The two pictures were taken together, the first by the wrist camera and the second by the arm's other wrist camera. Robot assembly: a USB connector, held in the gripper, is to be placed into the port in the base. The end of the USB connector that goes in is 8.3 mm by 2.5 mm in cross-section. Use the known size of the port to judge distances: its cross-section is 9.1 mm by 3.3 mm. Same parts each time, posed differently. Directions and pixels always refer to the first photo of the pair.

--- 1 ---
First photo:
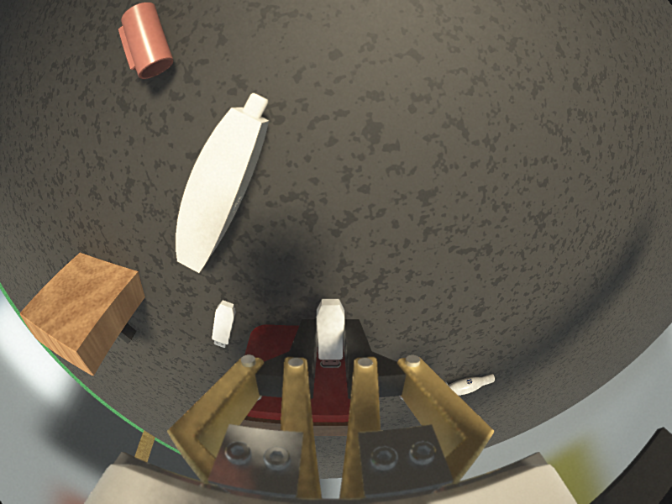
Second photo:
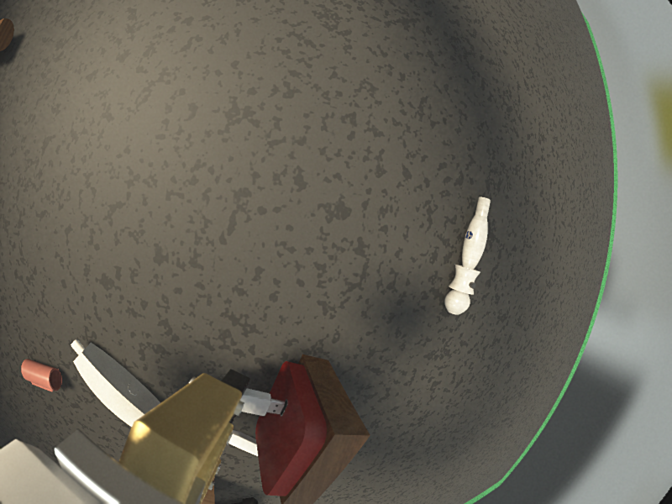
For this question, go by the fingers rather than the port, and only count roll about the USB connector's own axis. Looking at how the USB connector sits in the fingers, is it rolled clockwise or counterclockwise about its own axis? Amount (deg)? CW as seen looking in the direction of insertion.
0°

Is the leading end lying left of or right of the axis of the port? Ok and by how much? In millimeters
0.0 mm

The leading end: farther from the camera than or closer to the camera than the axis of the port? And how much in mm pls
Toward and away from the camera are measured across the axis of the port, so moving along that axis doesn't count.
Closer, 0.2 mm

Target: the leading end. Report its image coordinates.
(330, 363)

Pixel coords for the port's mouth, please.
(330, 363)

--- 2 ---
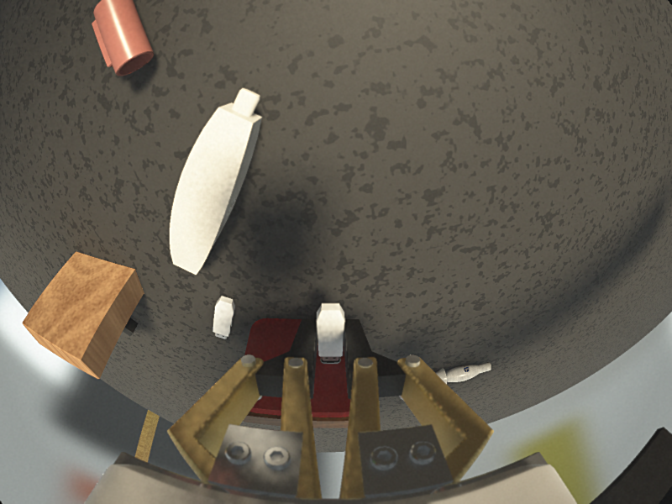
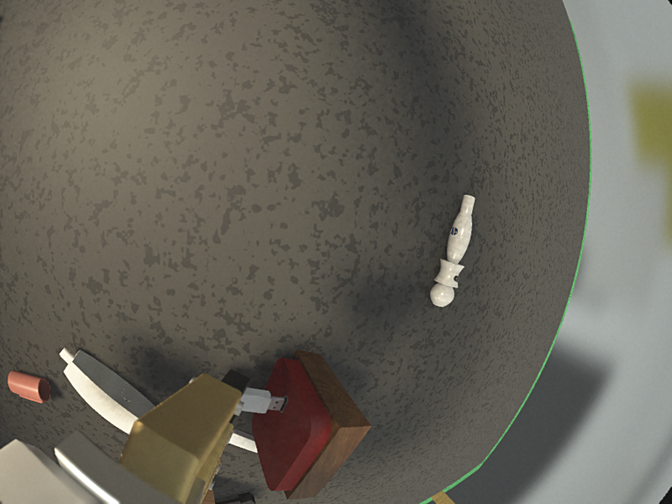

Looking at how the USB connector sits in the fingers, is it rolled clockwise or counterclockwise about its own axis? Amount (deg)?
0°

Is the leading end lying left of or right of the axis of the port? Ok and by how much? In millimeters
0.0 mm

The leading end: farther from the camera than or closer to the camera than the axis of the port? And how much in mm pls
0.0 mm

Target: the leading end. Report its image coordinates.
(330, 358)

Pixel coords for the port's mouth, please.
(330, 359)

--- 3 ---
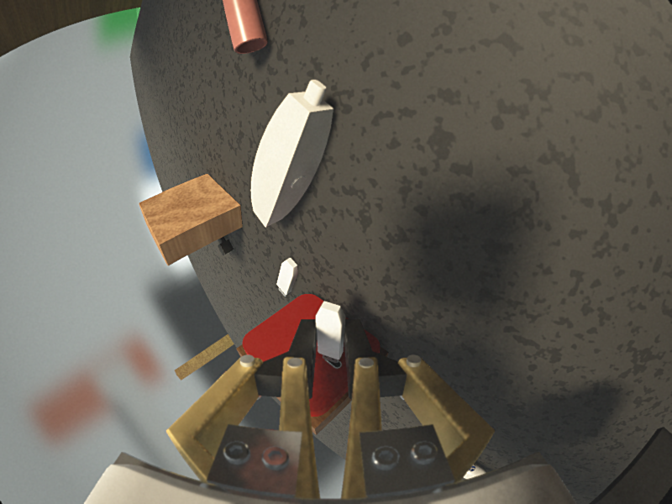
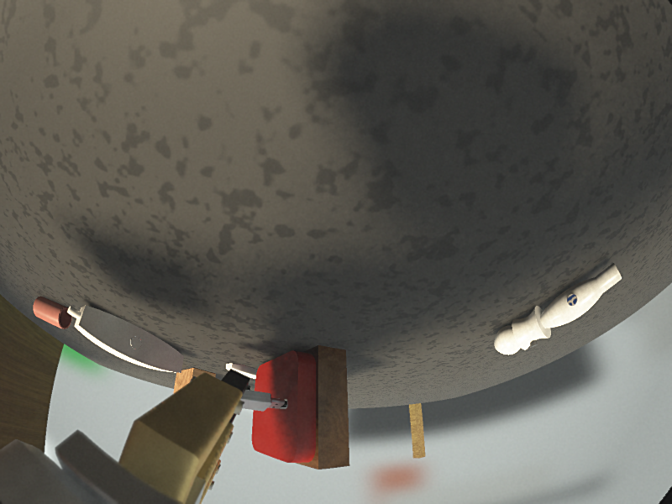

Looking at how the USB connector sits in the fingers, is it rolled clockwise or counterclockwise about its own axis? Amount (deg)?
Clockwise, 22°

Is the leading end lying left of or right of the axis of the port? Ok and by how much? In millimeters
Left, 1.1 mm

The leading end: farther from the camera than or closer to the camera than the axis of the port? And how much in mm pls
Farther, 1.0 mm

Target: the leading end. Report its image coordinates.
(330, 359)

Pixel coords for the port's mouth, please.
(332, 361)

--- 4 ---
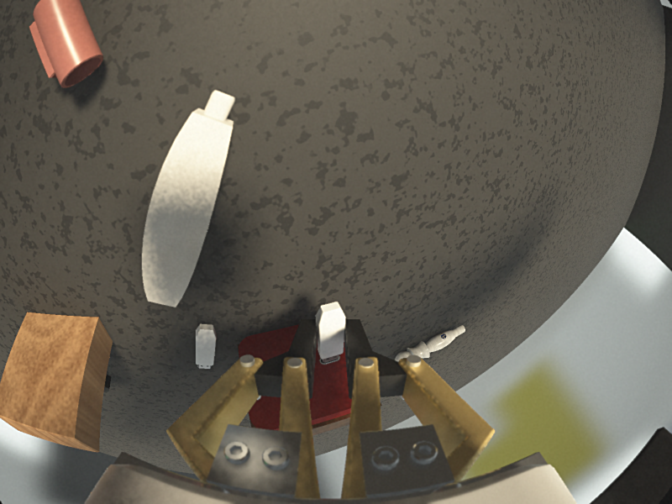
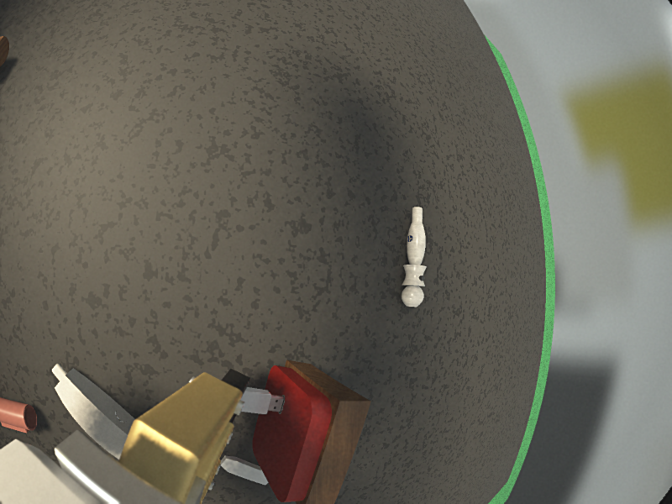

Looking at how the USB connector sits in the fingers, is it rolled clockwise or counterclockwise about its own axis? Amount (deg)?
Counterclockwise, 19°

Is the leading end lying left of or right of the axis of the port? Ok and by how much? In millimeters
Right, 0.4 mm

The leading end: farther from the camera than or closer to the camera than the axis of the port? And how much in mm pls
Closer, 0.1 mm

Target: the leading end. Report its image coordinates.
(330, 358)

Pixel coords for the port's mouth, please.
(329, 358)

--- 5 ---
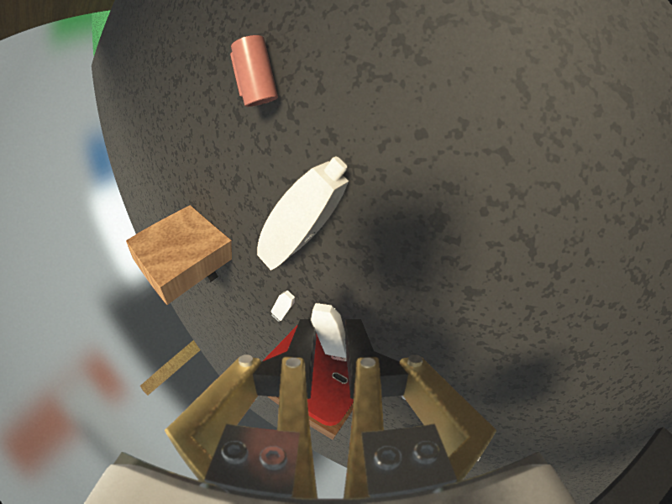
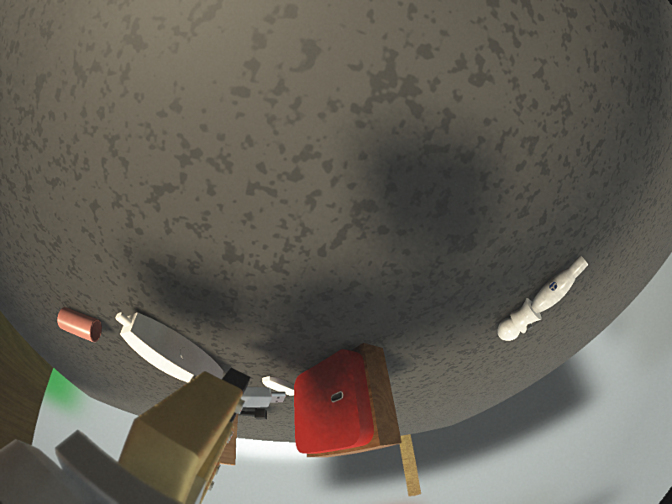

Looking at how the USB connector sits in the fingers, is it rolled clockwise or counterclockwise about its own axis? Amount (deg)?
Clockwise, 18°

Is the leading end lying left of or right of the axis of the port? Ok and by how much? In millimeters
Left, 2.5 mm

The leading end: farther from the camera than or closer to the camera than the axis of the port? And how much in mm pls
Closer, 3.0 mm

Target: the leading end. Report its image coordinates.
(339, 358)

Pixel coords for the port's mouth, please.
(339, 378)

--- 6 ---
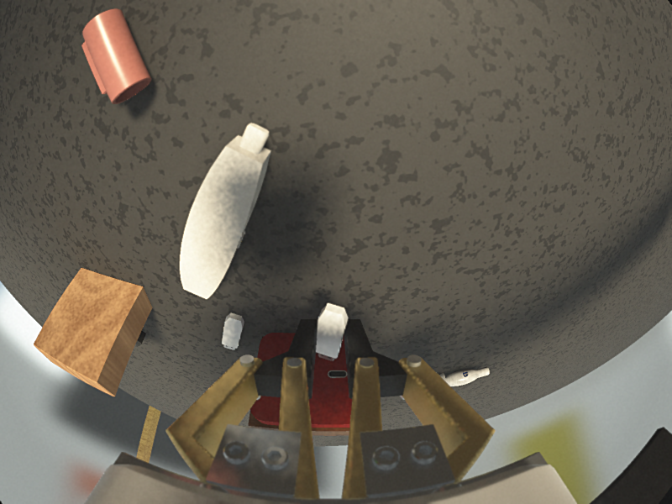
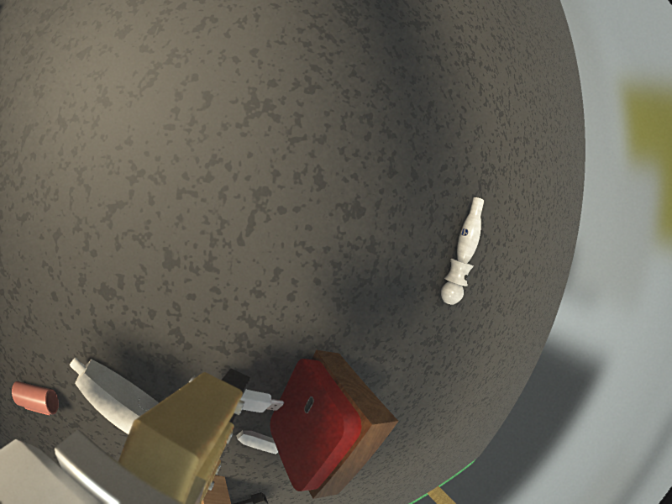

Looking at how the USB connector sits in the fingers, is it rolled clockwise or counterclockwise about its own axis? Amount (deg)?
Clockwise, 18°

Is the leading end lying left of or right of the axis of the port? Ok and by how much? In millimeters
Left, 5.8 mm

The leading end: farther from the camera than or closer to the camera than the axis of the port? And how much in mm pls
Farther, 4.4 mm

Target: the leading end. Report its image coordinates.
(326, 357)

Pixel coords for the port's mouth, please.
(337, 374)
